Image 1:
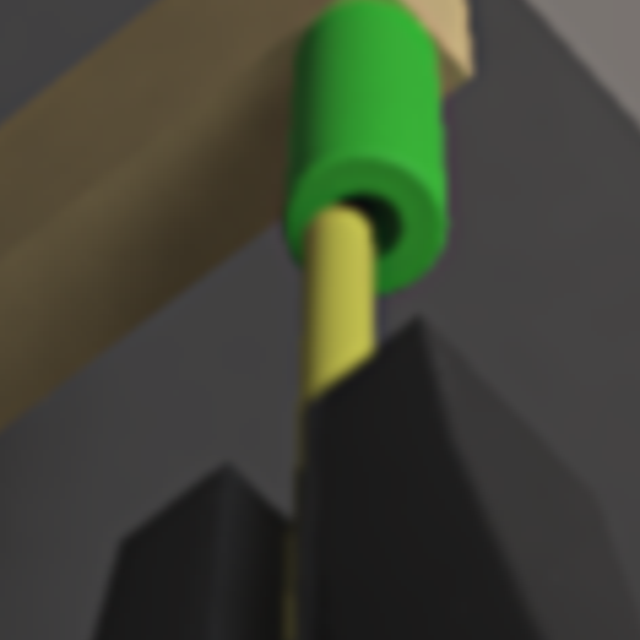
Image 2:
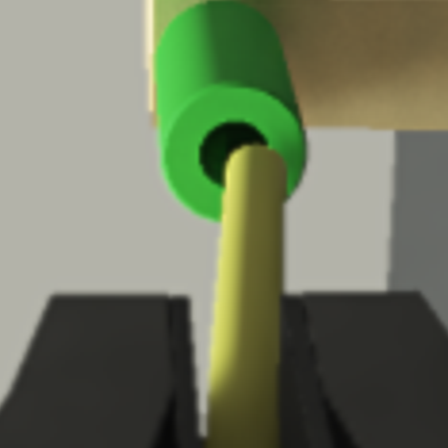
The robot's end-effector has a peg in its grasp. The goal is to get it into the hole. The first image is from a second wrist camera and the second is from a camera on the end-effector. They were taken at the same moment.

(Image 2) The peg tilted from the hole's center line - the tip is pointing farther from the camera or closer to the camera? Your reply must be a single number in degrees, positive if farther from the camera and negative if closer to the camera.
-3.3
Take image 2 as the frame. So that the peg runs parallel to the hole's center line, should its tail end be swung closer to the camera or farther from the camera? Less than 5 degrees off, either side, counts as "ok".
ok
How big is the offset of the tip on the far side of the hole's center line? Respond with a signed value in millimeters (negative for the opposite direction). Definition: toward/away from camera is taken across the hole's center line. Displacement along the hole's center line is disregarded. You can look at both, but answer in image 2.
1.4
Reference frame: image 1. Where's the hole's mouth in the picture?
(364, 226)
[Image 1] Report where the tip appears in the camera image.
(336, 240)
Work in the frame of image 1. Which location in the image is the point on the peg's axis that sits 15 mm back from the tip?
(336, 314)
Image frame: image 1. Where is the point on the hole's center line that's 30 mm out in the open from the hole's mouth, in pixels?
(362, 426)
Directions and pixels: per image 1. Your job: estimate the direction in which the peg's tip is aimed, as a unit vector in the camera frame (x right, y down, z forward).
[0.03, -0.28, 0.96]
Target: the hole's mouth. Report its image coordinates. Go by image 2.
(234, 155)
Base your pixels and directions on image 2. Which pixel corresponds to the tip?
(256, 172)
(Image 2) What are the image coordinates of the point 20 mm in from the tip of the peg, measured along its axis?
(251, 266)
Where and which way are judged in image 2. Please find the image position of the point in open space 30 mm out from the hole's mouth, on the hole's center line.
(253, 272)
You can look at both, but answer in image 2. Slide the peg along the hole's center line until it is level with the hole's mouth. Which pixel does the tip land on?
(255, 167)
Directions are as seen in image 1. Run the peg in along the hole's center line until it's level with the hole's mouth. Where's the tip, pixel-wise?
(337, 231)
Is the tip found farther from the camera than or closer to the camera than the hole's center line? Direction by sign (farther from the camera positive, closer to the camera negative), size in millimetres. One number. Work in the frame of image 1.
0.4
